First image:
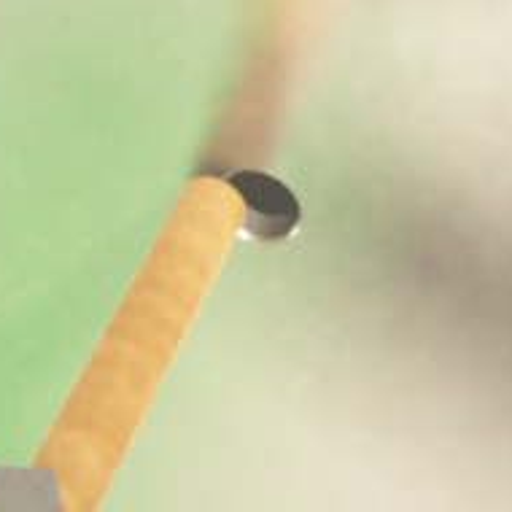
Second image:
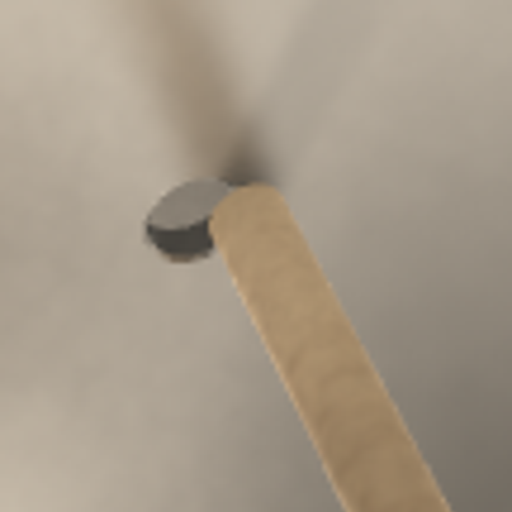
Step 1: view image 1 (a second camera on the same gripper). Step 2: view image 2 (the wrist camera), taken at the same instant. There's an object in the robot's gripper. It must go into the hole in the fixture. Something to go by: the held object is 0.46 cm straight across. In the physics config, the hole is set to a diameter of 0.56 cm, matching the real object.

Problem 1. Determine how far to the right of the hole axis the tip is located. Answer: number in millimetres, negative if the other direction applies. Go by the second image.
2.8
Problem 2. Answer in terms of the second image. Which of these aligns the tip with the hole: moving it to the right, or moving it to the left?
left
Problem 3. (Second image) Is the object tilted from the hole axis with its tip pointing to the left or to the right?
left
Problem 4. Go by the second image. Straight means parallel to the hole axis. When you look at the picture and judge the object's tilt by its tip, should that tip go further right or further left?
The tip should go further right.
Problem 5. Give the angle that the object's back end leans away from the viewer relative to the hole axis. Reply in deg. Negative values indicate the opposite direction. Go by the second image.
1
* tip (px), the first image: (213, 204)
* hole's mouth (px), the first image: (257, 207)
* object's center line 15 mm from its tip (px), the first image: (133, 355)
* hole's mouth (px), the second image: (196, 220)
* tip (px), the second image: (247, 216)
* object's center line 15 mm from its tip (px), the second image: (342, 401)
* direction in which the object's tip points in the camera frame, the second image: [-0.41, -0.48, 0.78]
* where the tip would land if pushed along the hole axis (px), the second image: (242, 205)
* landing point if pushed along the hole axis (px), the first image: (217, 195)
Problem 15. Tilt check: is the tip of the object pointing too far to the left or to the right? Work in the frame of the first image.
right
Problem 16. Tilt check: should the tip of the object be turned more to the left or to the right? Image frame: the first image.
left
